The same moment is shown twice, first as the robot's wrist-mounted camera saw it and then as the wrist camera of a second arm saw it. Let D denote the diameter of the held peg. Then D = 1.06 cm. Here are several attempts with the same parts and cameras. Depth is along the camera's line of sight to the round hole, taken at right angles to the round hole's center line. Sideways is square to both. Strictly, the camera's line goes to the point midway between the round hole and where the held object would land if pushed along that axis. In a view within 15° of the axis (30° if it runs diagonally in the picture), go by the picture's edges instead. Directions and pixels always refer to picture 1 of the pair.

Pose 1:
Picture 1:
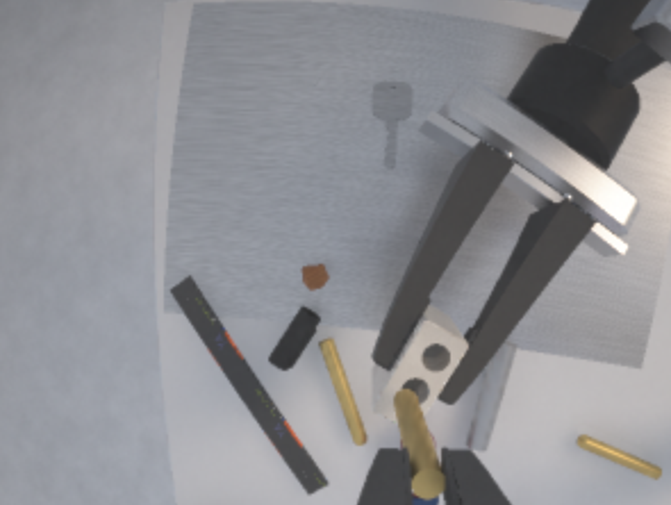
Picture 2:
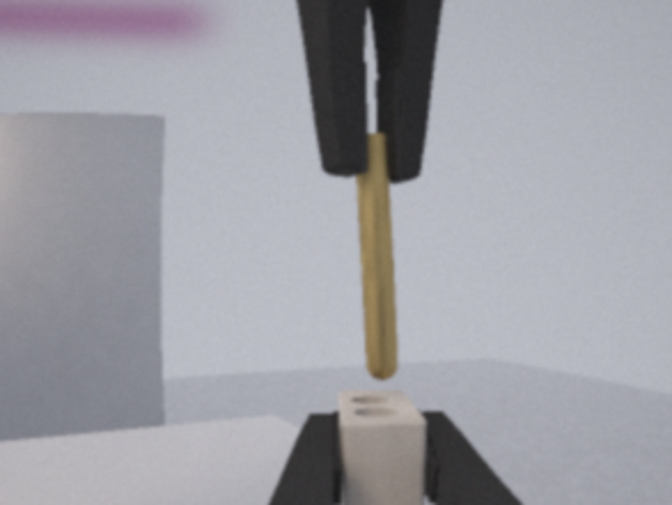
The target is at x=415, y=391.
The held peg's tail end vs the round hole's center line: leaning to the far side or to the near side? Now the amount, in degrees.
far side, 1°

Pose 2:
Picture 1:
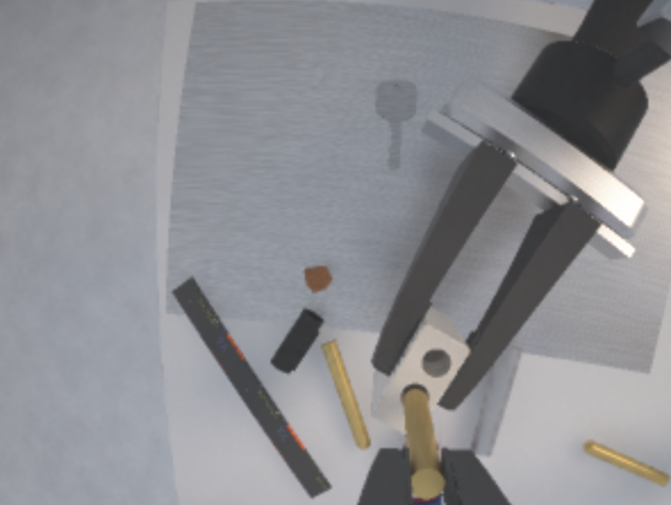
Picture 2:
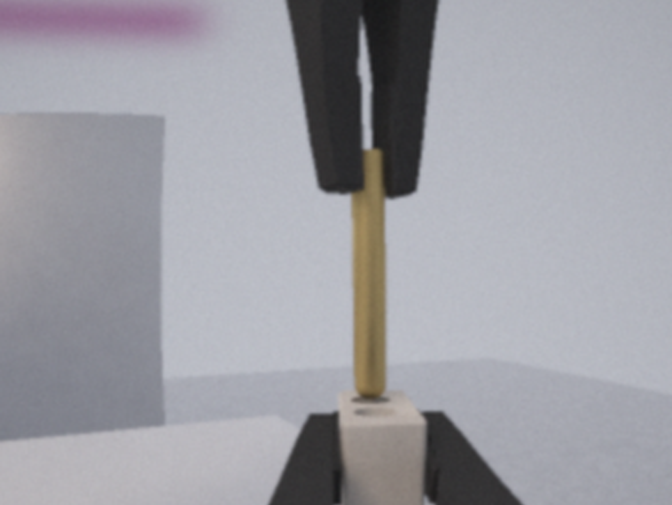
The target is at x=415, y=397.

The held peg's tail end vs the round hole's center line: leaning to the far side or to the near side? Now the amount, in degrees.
0°

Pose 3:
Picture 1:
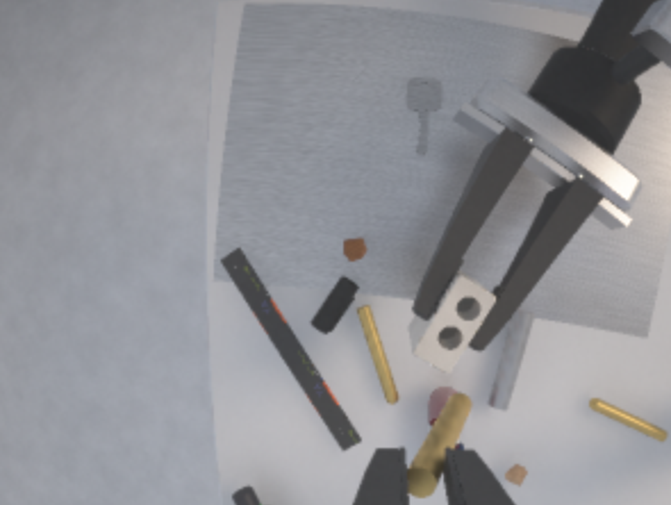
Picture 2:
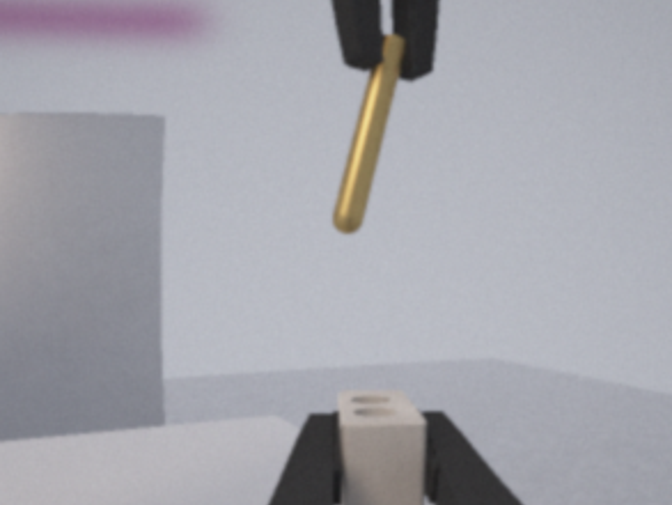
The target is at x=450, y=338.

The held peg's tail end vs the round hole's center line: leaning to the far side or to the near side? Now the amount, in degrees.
near side, 7°

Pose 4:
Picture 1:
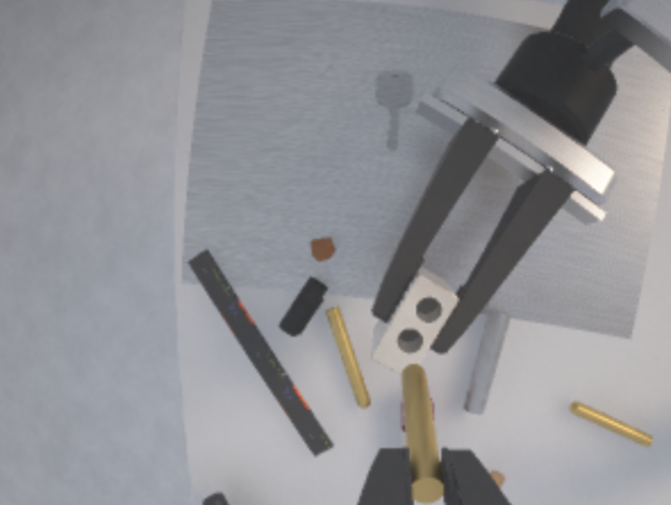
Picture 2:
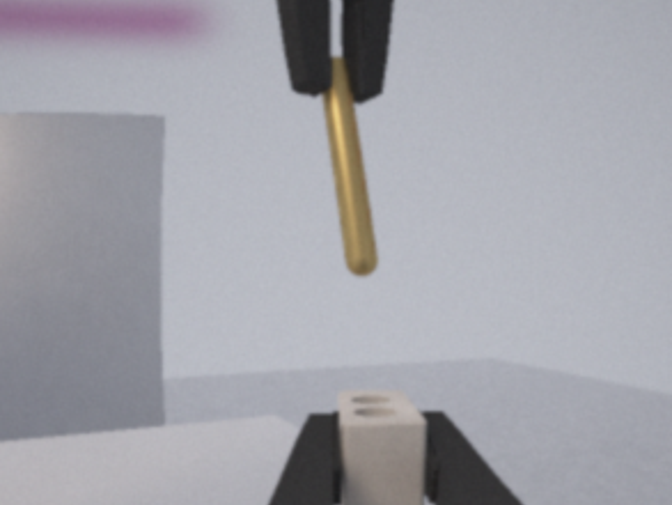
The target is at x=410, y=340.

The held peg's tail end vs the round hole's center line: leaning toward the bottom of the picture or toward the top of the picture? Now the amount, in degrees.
down, 11°

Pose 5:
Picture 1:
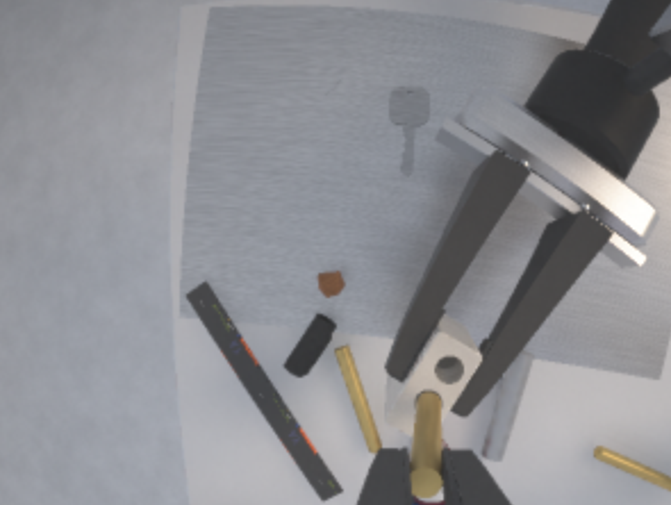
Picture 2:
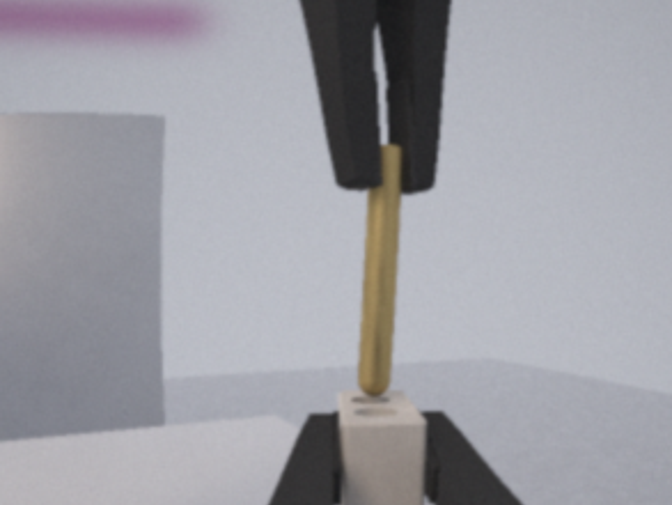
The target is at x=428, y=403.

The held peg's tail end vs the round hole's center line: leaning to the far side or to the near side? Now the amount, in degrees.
near side, 2°
